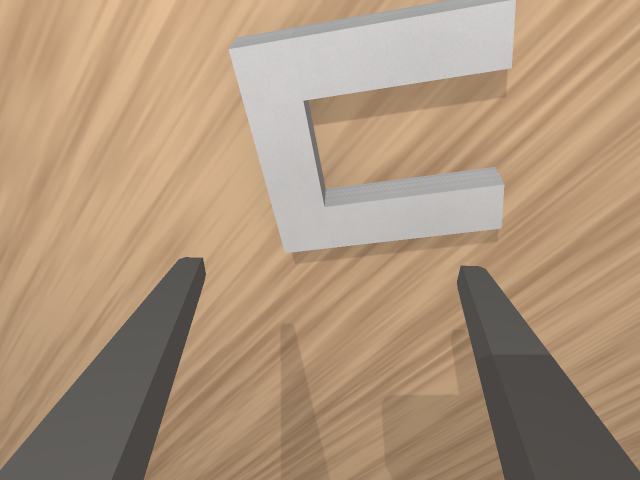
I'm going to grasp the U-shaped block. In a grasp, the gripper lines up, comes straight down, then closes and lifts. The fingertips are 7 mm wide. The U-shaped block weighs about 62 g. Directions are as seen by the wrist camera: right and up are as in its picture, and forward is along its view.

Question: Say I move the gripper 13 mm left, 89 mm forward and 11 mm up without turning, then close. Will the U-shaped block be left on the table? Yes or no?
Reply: Yes

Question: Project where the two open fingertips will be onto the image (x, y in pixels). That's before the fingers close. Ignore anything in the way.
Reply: (222, 232) and (372, 236)

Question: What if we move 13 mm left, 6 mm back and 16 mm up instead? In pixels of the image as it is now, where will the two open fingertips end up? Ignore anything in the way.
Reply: (150, 204) and (415, 211)

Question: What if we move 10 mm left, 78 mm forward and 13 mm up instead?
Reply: (224, 226) and (382, 231)
